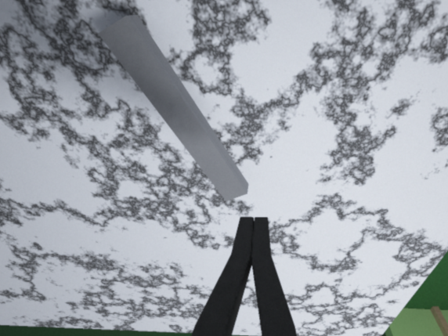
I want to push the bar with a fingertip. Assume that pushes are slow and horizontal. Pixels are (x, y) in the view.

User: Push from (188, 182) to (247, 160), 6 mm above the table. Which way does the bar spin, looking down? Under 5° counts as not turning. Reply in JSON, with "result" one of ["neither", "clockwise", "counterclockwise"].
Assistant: {"result": "counterclockwise"}
